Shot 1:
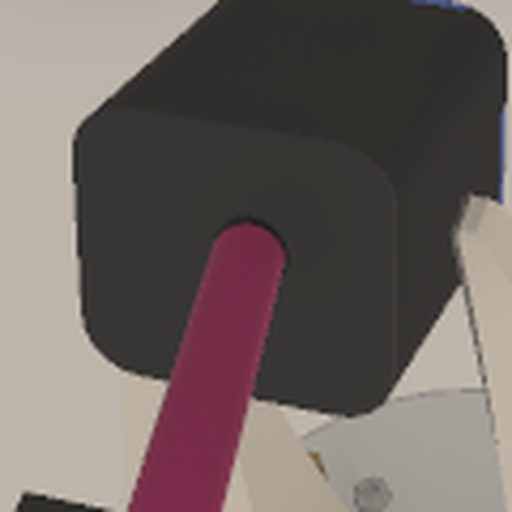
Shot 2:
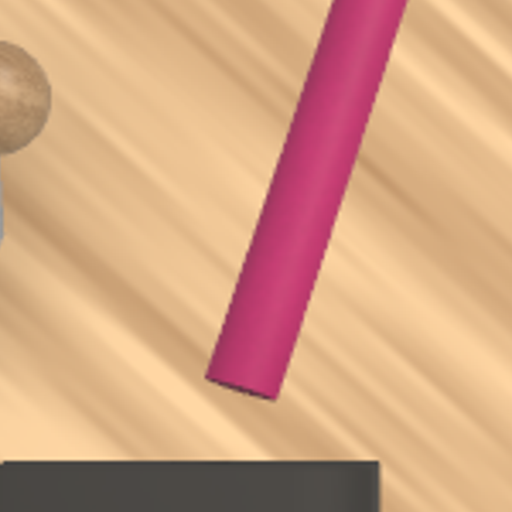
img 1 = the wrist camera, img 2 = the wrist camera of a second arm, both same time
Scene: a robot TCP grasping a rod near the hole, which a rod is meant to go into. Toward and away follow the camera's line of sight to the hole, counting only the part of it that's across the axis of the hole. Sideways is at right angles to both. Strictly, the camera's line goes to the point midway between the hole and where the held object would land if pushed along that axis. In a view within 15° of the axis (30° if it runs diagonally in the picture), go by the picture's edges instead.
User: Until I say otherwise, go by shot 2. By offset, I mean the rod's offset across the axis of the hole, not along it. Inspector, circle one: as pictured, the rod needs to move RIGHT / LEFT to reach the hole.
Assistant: Left
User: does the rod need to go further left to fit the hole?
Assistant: yes
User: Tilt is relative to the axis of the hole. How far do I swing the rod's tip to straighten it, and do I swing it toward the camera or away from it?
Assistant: 3.1°, away from the camera
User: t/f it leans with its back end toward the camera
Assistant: false
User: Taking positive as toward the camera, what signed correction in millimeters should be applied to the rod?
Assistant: +2.5 mm
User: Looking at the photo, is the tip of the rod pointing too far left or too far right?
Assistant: It's pointing too far left.
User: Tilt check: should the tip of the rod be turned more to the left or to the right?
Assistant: right
